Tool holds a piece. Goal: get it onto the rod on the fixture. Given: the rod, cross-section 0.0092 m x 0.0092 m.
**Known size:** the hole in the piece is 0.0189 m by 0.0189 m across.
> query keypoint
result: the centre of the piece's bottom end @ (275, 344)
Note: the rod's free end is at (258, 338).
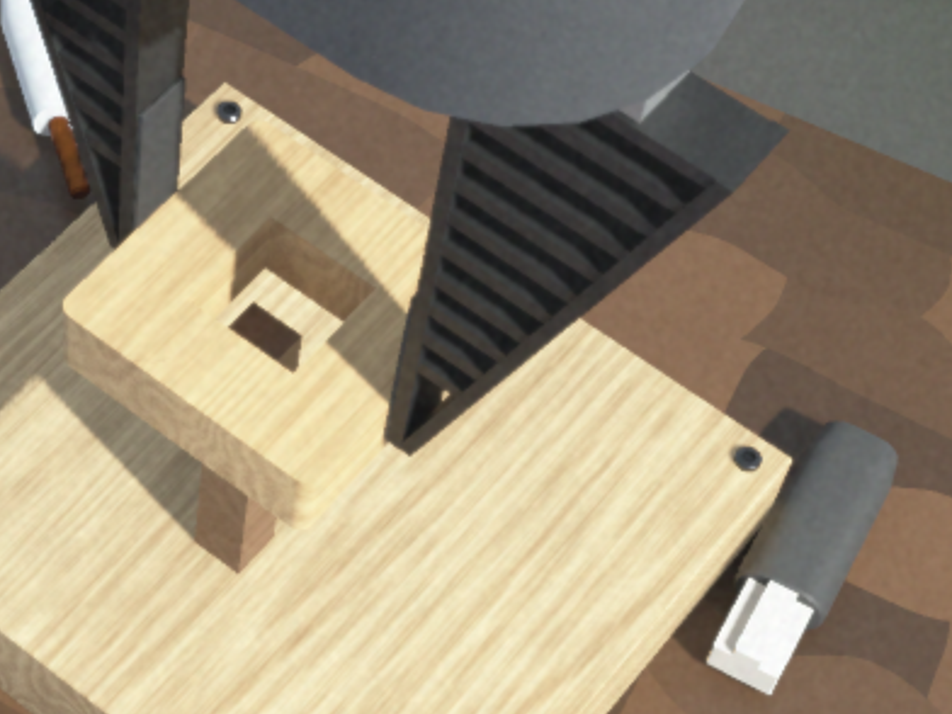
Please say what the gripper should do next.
It's lined up and straight, so push it straight on.
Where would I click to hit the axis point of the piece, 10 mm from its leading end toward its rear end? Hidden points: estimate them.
(280, 305)
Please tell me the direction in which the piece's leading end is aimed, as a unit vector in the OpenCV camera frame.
[-0.02, 0.55, 0.83]
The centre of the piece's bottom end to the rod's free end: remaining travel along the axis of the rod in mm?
1 mm
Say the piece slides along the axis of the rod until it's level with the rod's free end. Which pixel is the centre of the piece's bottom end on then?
(275, 349)
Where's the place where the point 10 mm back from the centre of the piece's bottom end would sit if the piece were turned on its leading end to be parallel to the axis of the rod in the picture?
(280, 305)
